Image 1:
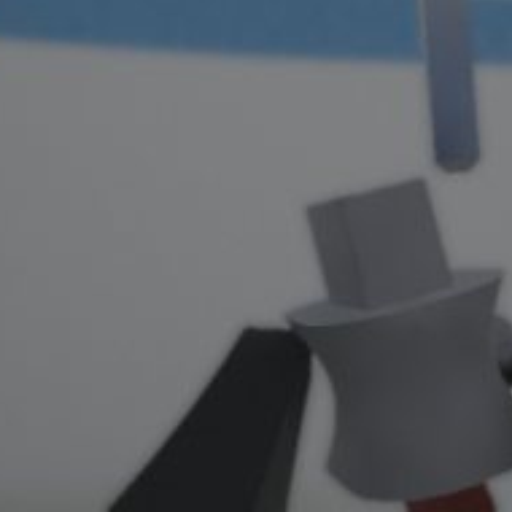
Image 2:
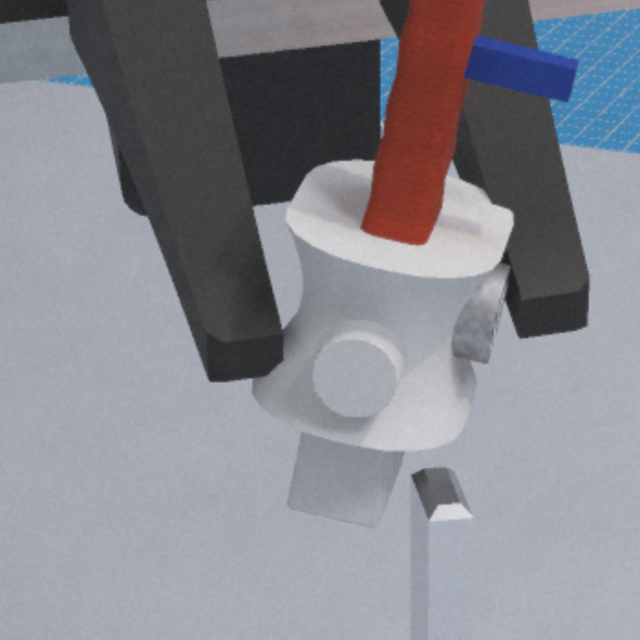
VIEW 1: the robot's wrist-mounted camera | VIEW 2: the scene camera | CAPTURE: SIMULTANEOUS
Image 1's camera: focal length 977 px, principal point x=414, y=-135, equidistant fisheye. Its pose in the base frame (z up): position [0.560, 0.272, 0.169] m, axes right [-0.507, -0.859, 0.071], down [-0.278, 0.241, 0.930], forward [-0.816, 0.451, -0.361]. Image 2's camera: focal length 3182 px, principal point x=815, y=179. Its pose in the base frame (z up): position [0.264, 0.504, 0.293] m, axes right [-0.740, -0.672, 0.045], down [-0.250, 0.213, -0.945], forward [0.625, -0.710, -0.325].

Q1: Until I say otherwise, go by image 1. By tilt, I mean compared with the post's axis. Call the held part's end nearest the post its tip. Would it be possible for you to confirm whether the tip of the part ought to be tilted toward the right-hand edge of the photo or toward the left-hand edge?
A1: It ought to be tilted toward the right-hand edge.
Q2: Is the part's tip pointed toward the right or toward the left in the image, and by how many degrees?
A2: Toward the left, 11°
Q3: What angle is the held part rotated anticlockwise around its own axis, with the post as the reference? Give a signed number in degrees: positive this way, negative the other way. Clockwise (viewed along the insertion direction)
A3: -17
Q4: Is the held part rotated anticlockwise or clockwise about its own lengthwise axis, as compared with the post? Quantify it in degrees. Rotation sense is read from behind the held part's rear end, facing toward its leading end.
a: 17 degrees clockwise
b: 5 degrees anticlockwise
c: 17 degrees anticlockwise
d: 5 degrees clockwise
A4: a
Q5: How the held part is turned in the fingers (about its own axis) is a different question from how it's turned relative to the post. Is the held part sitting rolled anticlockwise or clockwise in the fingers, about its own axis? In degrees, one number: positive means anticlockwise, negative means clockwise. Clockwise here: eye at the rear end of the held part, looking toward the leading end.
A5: -20
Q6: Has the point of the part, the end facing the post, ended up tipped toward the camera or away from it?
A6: Toward the camera
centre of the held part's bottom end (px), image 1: x=360, y=191
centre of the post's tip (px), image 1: x=455, y=175
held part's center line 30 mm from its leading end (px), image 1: x=438, y=471
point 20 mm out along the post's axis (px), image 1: x=471, y=373
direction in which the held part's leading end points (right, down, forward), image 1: [-0.25, -0.92, 0.30]
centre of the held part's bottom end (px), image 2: x=344, y=486
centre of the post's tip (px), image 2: x=441, y=485
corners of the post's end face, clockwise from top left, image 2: x=423, y=468, x=445, y=466, x=460, y=503, x=438, y=505
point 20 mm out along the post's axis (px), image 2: x=443, y=291
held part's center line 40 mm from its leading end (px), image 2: x=428, y=95
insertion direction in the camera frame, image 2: [-0.04, 0.94, 0.33]
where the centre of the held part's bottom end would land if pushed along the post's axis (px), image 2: x=344, y=496
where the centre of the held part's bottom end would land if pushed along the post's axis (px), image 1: x=360, y=181
